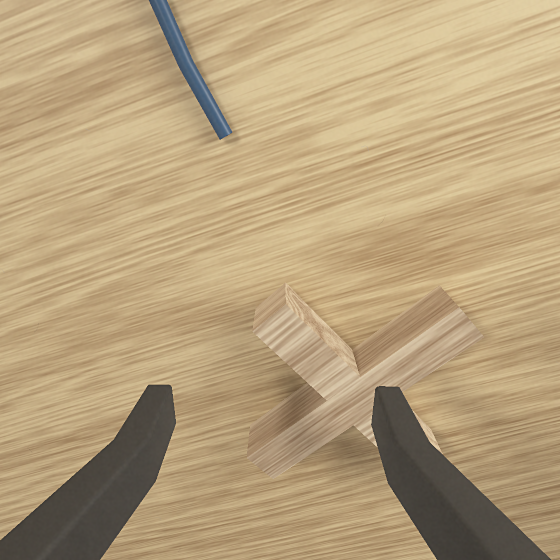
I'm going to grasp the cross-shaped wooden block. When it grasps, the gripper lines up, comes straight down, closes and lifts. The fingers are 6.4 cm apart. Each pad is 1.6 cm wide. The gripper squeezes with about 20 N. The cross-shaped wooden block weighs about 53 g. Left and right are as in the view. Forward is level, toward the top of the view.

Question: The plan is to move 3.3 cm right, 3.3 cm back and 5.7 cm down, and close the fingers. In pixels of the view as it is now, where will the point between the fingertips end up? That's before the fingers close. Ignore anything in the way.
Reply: (344, 381)

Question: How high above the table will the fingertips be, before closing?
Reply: 0.6 cm

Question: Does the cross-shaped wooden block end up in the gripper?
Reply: Yes.

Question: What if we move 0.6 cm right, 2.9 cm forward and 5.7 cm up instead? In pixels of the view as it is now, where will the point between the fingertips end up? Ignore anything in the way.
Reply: (303, 502)

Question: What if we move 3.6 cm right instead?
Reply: (385, 406)

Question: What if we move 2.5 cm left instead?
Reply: (196, 405)

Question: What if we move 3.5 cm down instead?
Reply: (275, 348)
